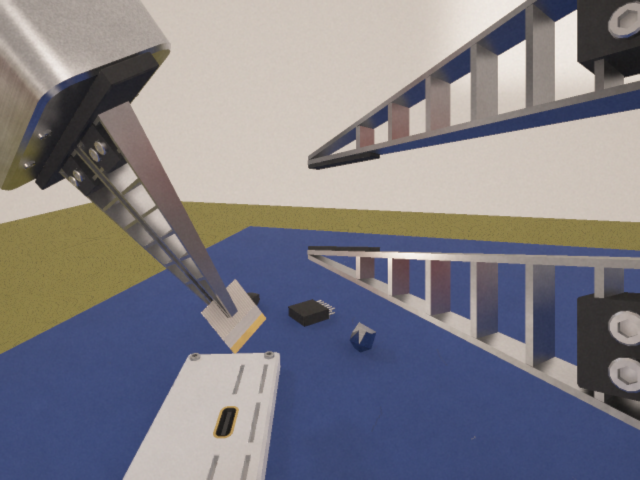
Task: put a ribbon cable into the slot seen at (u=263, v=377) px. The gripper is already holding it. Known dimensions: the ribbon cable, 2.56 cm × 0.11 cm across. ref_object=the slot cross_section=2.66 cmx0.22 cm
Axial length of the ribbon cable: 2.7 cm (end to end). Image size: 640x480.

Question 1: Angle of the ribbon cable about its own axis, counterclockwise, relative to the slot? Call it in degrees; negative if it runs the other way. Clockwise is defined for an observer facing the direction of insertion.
-40
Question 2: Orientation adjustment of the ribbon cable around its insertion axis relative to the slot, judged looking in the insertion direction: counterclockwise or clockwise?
counterclockwise
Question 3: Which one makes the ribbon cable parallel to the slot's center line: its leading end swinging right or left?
left
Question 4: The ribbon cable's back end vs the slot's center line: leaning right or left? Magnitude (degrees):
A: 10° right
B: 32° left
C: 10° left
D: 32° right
B
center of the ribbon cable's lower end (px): [250, 335]
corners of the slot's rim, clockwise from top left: [264, 364], [268, 363], [262, 393], [258, 393]
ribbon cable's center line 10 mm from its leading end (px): [239, 321]
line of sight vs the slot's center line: 57°
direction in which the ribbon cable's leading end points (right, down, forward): [0.54, 0.79, 0.27]
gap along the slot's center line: 0.0246 m
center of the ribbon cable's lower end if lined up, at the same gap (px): [260, 335]
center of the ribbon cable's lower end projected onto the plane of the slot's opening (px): [253, 377]
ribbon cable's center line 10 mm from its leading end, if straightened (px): [249, 317]
